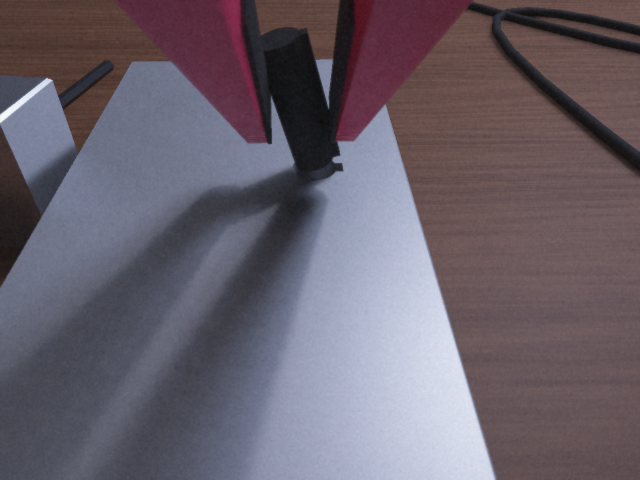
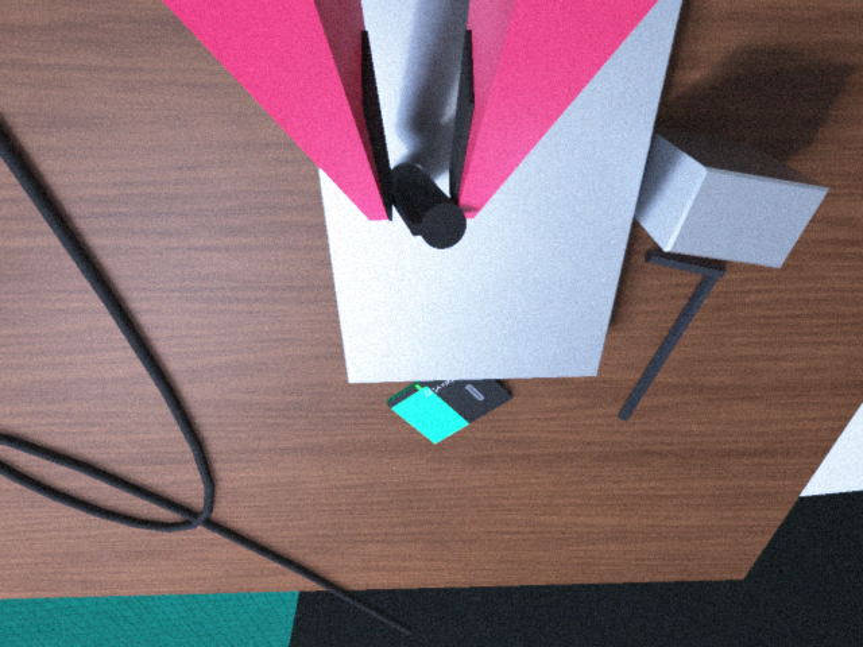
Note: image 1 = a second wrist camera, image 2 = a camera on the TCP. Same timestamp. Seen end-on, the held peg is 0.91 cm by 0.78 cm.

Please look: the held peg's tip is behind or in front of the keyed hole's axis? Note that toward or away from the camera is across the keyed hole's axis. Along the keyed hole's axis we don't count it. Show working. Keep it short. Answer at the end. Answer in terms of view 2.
View 2: tip at (408, 183), keyed hole at (408, 183)
View 1: tip at (314, 158), keyed hole at (314, 167)
Let g be the gap along the axis, d the offset away from view 2's camera, and s the offset to the right in view 2
s ≈ 0.0 mm
In view 2 it looks 0.1 mm out along the axis: 0.34 g + 0.94 d = 0.1
In view 1 it looks 1.7 mm out along the axis: 0.84 g + 0.55 d + 0.03 s = 1.7
Solving: g = 2.6 mm, d = -0.8 mm
Answer: in front

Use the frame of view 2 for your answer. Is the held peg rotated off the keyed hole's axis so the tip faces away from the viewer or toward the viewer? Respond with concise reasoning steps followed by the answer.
Tip at (408, 183)
20 mm back along its center line: (435, 216)
If it were straight, that would be at (406, 225)
The difference has a component of 8.4 px toward the viewer
At about 5.49 px/mm, that's 8.4 / 5.49 = 1.5 mm
Its tail end leans asin(1.5 / 20) = 4° that way, so its tip points away from the viewer
Answer: away

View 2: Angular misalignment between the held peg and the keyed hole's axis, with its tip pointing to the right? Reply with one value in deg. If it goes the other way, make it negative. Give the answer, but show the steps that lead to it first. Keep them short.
Tip at (408, 183)
20 mm back along its center line: (435, 216)
If it were straight, that would be at (406, 225)
The difference has a component of 29.0 px to the right
At about 5.91 px/mm, that's 29.0 / 5.91 = 4.9 mm
Its tail end leans asin(4.9 / 20) = 14° that way, so its tip points to the left
Answer: -14

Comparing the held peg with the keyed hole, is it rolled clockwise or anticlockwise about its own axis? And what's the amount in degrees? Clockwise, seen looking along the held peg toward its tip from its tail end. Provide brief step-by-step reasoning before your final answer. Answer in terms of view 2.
Across its tip, its midline runs from (386, 185) to (429, 181)
Matched to the keyed hole, that would run from (386, 185) to (429, 181)
So it's rolled about 0°
Answer: 0 degrees
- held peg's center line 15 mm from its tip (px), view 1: (293, 91)
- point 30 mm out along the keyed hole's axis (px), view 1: (314, 11)
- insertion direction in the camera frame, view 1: [-0.01, 0.75, 0.66]
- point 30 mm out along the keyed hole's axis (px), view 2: (405, 249)
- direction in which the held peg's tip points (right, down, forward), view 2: [-0.29, -0.50, 0.82]
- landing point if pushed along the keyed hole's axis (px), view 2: (408, 179)
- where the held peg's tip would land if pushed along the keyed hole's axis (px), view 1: (314, 169)
